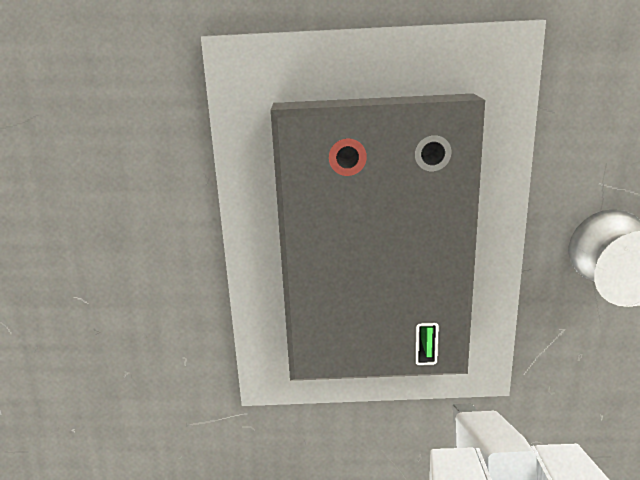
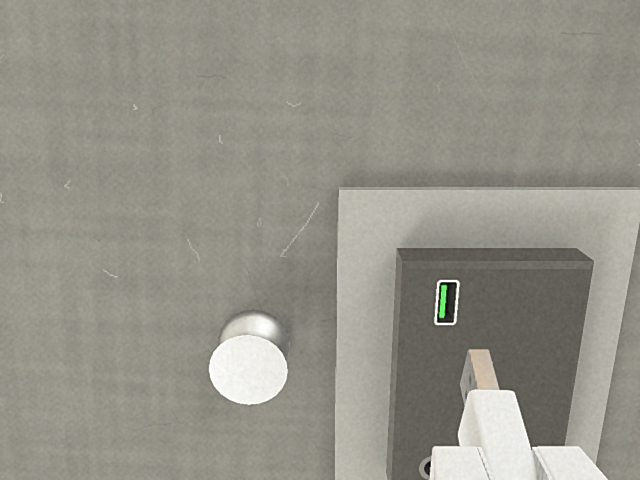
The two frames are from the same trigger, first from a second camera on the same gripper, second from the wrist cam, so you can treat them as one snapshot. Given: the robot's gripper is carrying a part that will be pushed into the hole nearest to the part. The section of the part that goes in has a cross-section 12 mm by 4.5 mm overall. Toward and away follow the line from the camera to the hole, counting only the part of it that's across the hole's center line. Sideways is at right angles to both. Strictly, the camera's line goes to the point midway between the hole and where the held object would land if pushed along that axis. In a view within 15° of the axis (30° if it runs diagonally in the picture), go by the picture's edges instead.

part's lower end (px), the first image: [463, 429]
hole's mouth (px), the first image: [426, 344]
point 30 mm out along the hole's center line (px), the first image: [449, 409]
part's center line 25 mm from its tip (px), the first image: [497, 472]
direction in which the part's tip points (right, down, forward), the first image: [-0.01, -0.04, 1.00]
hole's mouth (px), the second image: [446, 302]
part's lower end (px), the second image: [473, 366]
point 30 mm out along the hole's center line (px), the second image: [474, 354]
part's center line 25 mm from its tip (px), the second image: [498, 470]
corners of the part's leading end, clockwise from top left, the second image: [467, 348], [489, 348], [479, 384], [459, 384]
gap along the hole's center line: 36.6 mm
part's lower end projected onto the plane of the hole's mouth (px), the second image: [440, 301]
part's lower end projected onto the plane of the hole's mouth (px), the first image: [433, 345]
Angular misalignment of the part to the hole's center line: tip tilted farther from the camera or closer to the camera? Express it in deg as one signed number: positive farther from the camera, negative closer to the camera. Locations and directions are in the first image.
19.2
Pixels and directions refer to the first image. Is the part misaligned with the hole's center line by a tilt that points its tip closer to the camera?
no
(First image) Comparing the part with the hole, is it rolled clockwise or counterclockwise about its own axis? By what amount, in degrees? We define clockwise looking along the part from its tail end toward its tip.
0.0 deg
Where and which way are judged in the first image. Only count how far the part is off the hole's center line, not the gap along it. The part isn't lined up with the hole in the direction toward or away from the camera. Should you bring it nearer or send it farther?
Nearer
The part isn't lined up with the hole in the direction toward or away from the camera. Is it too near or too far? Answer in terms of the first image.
Too far
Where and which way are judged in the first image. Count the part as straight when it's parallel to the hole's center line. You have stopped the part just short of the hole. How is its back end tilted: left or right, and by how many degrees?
Right, 7.5°
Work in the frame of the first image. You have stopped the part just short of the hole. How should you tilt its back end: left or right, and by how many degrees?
Left, 7.5°
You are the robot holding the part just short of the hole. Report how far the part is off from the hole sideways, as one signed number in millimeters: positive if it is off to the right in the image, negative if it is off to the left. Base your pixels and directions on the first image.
+1.6 mm
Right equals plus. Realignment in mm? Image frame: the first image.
-1.6 mm
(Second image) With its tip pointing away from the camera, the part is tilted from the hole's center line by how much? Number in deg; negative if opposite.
-17.5
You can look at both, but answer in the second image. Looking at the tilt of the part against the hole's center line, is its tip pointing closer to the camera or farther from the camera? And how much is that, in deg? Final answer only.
closer, 17.5 deg
